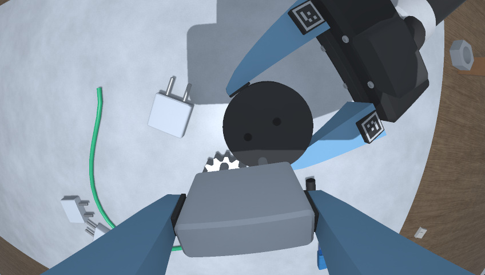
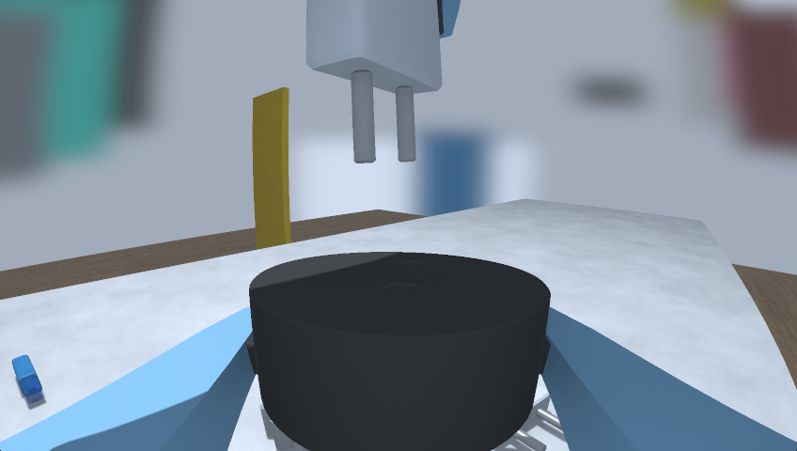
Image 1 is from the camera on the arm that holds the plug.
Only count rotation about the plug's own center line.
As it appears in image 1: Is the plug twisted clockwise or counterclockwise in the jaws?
Counterclockwise
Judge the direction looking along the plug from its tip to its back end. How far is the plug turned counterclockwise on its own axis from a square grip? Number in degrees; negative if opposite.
-6
